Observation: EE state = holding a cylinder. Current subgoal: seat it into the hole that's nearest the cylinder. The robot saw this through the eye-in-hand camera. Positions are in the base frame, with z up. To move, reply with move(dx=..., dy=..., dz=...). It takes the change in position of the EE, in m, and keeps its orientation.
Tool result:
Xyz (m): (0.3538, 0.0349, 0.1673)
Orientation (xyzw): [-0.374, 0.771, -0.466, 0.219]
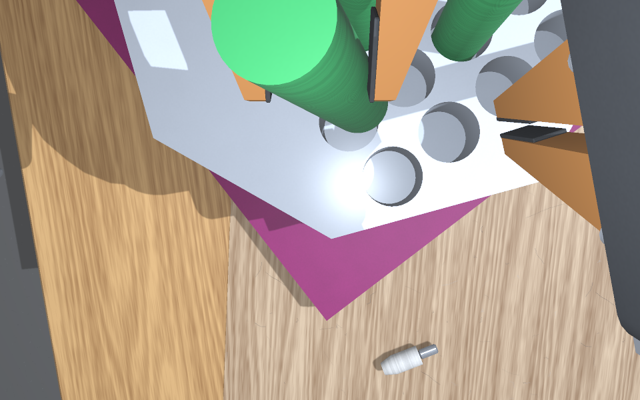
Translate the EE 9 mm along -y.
move(dx=0.0000, dy=-0.0090, dz=0.0000)
